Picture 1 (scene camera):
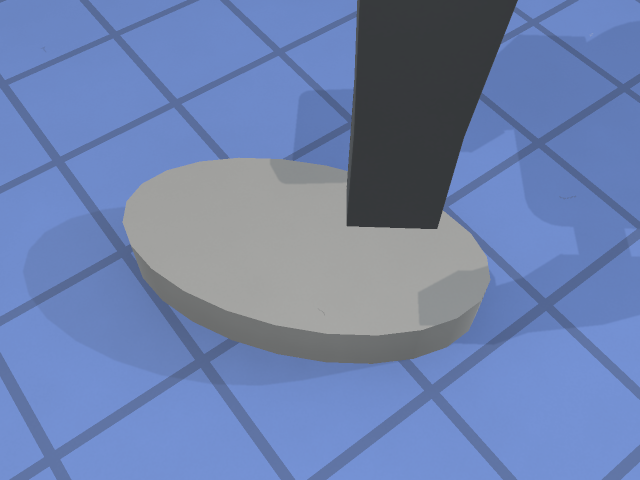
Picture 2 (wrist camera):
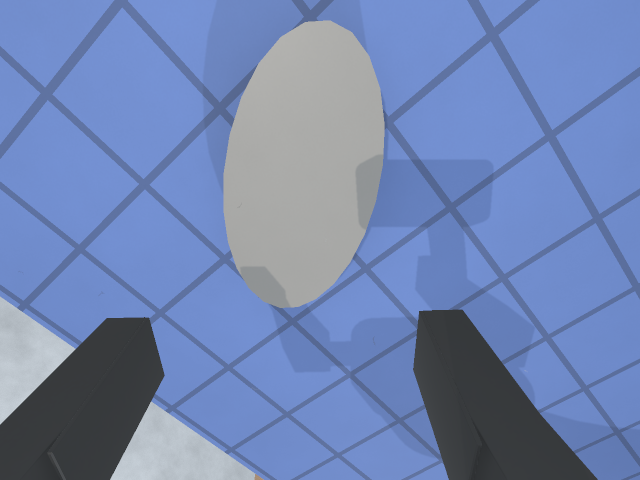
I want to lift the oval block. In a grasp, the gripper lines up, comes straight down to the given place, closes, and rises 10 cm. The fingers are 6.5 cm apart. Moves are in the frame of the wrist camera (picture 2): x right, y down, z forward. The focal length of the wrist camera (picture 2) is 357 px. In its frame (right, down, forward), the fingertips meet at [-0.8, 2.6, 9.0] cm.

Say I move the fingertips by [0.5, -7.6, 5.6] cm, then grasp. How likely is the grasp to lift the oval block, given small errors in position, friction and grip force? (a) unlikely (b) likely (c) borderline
c
